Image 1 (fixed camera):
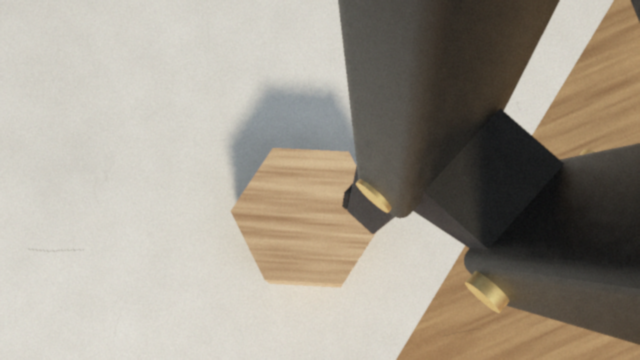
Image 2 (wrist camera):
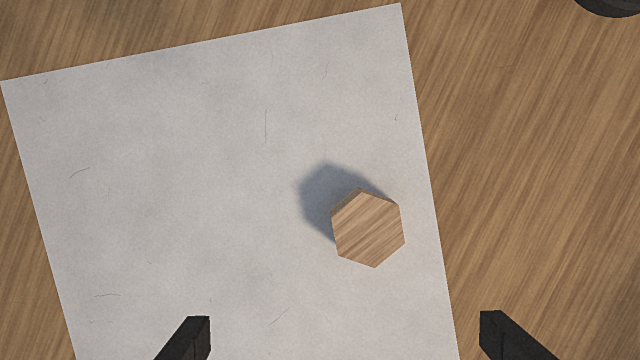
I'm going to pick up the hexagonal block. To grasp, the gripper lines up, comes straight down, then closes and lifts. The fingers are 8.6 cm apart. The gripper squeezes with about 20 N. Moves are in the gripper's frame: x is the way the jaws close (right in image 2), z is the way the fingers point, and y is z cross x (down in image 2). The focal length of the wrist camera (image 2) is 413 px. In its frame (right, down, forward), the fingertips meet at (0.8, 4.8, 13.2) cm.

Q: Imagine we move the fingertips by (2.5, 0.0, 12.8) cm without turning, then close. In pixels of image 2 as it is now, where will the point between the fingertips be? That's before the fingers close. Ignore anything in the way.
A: (368, 233)

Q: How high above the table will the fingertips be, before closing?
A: 3.5 cm

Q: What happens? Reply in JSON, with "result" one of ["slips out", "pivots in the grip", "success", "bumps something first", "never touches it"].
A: {"result": "never touches it"}
